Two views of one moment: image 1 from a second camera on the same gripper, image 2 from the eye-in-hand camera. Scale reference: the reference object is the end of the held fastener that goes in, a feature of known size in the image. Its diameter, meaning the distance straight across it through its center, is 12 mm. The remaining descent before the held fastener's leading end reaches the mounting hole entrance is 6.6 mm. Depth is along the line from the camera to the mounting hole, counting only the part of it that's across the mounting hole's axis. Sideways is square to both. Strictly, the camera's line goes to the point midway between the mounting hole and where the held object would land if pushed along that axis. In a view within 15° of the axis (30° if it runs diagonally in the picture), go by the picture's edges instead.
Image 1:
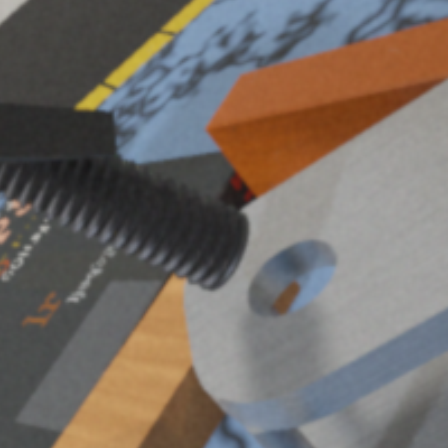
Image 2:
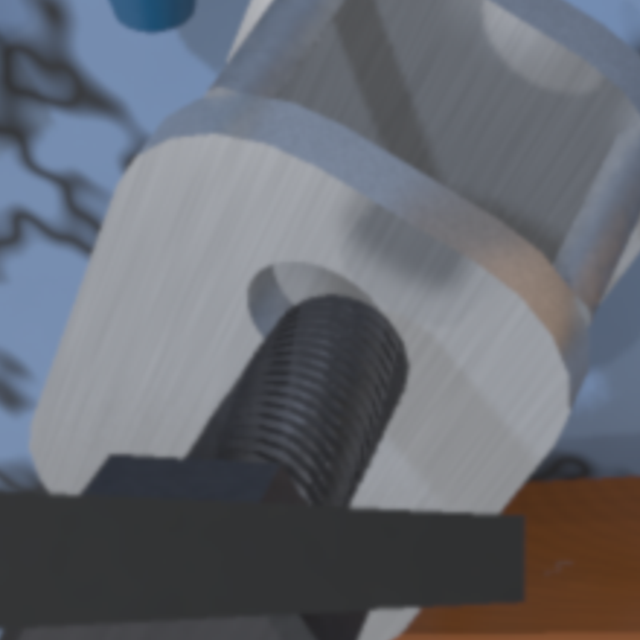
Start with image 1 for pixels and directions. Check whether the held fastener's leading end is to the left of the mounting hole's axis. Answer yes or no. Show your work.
Tip at [227, 252], mounting hole at [291, 277]
Gap along the axis ≈ 6.6 mm
Pushed straight in, it lands at [254, 285]
Its miss has a component of 33.6 px to the left
Scale that way ≈ 7.46 px/mm
Offset = 33.6 / 7.46 = 4.5 mm
So: Yes

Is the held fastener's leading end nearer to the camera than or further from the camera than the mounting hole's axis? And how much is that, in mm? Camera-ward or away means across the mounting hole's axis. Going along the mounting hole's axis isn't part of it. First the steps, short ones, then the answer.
Image 1: tip at [227, 252], mounting hole at [291, 277]
Image 2: tip at [338, 360], mounting hole at [319, 323]
Let g be the gap along the axis, d the offset away from image 1's camera, and s the offset to the right in image 1
s ≈ -4.5 mm
In image 1 it looks 7.6 mm out along the axis: 0.83 g + 0.56 d + 0.01 s = 7.6
In image 2 it looks 2.8 mm across the axis (right is positive): 0.97 d + 0.22 s = 2.8
Solving: g = 6.6 mm, d = 3.9 mm
So: 3.9 mm further

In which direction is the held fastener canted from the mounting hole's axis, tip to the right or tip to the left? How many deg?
25° right
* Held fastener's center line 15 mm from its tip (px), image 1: [129, 207]
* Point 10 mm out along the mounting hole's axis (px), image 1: [250, 225]
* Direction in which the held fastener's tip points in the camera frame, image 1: [0.89, 0.41, 0.21]
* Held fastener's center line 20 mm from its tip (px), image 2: [278, 465]
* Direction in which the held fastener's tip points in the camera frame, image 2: [0.16, -0.48, 0.86]
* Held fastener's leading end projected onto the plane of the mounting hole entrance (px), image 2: [369, 306]

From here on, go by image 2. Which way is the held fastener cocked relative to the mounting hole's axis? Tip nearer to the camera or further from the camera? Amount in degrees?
26° further

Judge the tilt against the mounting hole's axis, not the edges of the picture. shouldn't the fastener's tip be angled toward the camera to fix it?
yes
